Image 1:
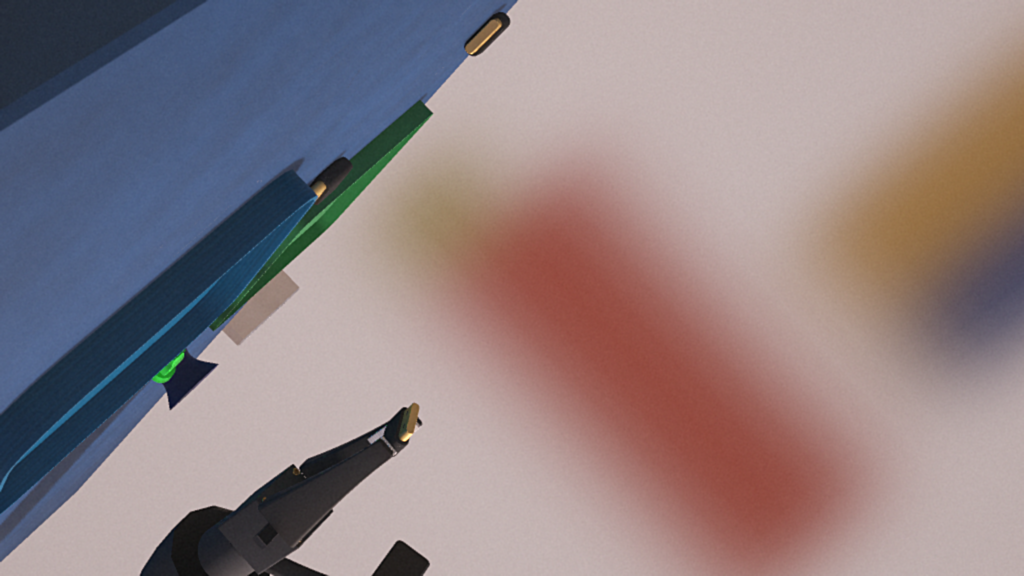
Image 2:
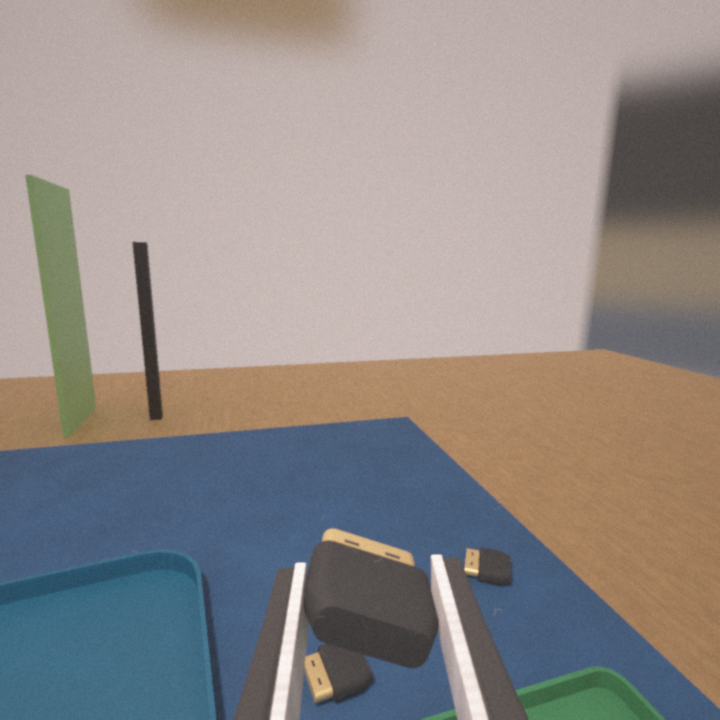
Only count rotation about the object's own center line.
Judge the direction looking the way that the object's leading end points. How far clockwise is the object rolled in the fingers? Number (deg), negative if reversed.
22.4
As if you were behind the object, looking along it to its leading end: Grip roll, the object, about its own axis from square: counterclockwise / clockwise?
Clockwise
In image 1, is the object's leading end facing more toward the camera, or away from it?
Toward
